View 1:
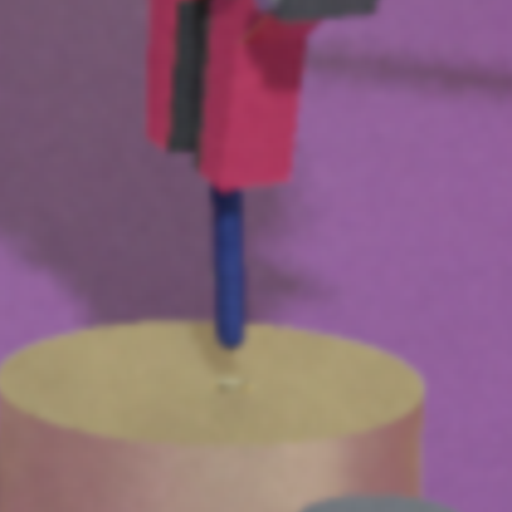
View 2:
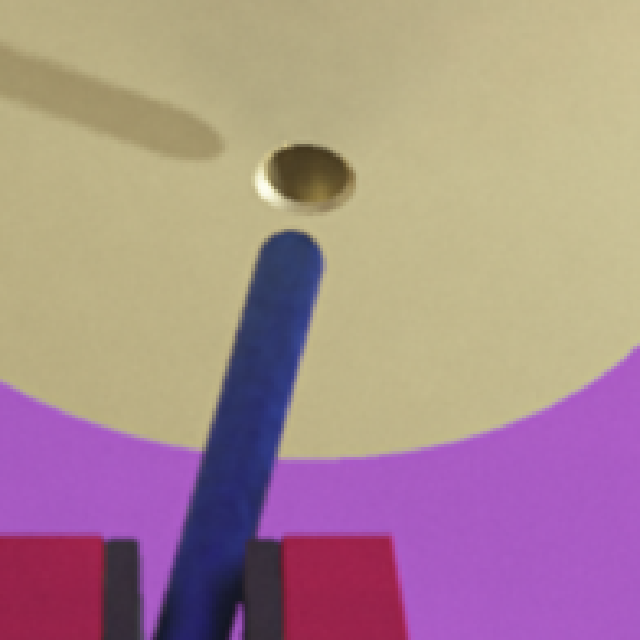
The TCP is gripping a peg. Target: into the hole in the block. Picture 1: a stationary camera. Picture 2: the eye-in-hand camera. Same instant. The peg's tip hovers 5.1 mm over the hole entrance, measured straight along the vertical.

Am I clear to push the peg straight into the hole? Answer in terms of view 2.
Not yet. Swing the peg's tail end 7° right, pivoting on its tip. Then guide it straight in.
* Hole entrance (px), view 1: [233, 384]
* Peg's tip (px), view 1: [231, 350]
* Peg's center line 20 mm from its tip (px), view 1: [227, 212]
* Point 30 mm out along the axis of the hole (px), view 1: [237, 182]
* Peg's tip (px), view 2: [296, 238]
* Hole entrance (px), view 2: [305, 180]
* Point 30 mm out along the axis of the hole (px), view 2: [265, 544]
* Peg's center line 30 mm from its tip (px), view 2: [199, 608]
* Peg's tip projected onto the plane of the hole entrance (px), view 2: [303, 182]
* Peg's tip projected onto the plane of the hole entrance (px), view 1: [231, 384]
